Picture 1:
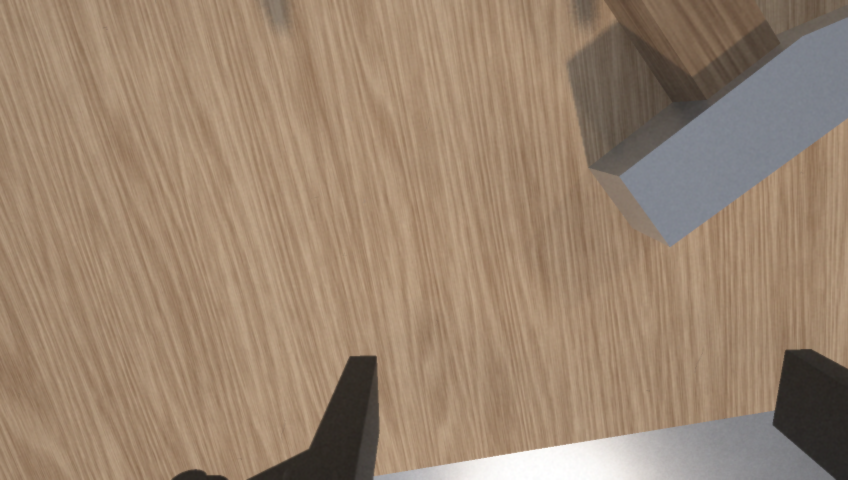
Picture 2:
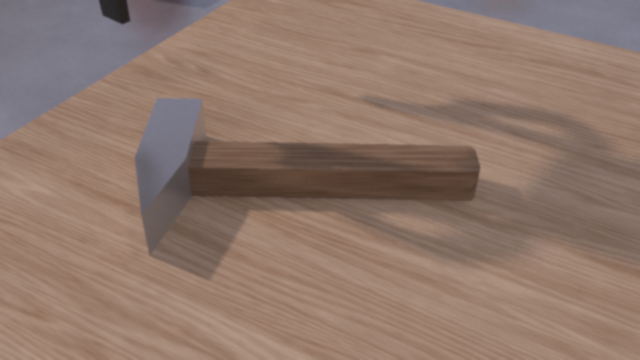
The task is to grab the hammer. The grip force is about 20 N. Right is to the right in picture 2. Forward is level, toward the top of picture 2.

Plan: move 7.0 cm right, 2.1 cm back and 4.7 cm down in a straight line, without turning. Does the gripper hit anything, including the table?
No
